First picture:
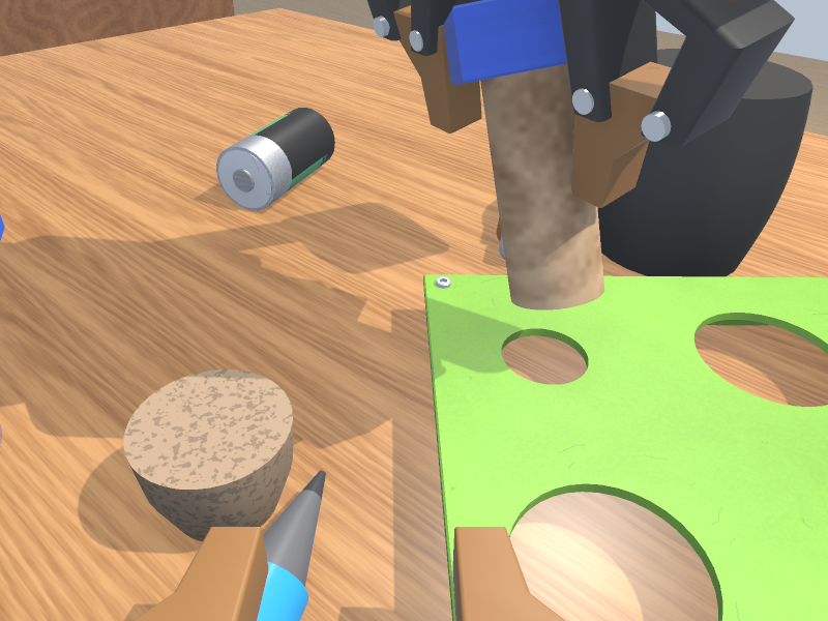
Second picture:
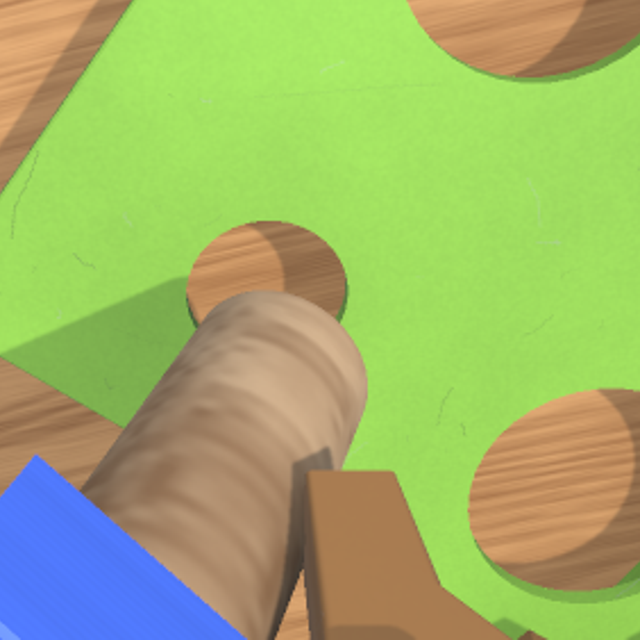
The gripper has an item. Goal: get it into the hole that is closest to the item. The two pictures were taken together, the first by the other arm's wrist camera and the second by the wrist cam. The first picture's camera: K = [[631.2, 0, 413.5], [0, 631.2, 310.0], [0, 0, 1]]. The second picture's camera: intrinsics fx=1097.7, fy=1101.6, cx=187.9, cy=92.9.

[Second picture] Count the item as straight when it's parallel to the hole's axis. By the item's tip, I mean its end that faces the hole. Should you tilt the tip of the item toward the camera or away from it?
toward
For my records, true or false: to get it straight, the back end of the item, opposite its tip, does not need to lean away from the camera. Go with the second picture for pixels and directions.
False
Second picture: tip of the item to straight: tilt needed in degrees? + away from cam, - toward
-3°
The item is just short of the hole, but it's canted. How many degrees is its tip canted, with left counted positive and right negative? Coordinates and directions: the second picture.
-21°
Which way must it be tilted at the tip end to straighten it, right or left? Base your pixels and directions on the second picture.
left
